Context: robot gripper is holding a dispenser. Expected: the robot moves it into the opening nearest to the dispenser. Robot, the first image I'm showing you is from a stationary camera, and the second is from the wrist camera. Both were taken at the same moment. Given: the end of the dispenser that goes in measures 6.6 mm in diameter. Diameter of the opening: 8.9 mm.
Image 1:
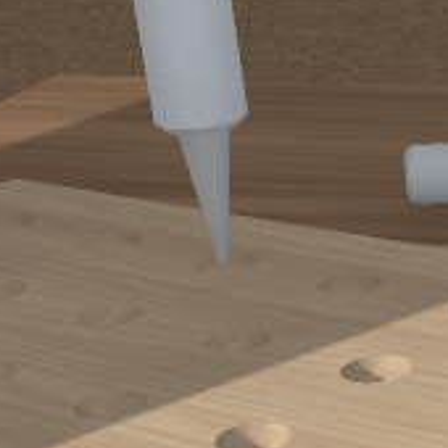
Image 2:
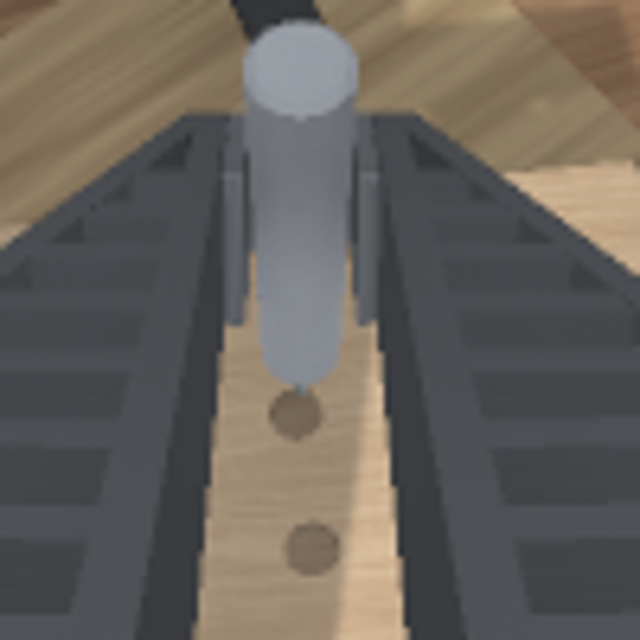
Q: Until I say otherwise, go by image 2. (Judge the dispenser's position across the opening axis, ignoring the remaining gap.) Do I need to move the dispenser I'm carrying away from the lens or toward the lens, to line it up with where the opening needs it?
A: I need to move it away from the lens.
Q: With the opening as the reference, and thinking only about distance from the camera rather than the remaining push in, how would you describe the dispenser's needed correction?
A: Further from the camera
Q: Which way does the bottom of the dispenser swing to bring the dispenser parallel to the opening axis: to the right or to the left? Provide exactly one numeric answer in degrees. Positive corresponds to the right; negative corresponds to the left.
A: 0
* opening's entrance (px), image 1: x=238, y=340
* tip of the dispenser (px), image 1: x=223, y=260
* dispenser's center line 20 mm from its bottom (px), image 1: x=199, y=104
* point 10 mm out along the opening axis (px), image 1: x=226, y=267
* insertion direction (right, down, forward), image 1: [0.05, 0.89, 0.46]
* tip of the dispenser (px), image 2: x=300, y=394
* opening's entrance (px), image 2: x=296, y=414
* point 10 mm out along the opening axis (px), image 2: x=295, y=392
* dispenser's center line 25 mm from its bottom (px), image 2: x=300, y=331
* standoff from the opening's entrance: 11.3 mm
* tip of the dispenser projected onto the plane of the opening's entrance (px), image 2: x=300, y=419
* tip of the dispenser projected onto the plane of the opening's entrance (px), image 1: x=237, y=344
